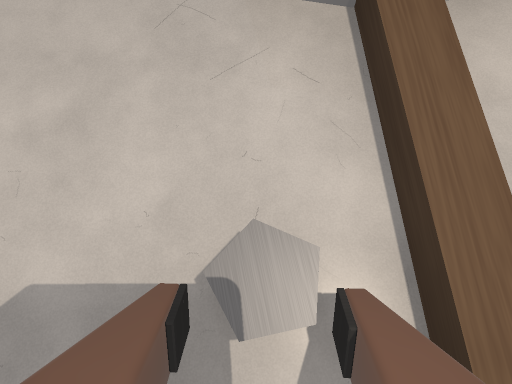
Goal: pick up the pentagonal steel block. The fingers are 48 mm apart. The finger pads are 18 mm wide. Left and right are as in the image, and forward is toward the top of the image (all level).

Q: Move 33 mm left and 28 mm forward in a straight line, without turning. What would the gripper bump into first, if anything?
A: The pentagonal steel block
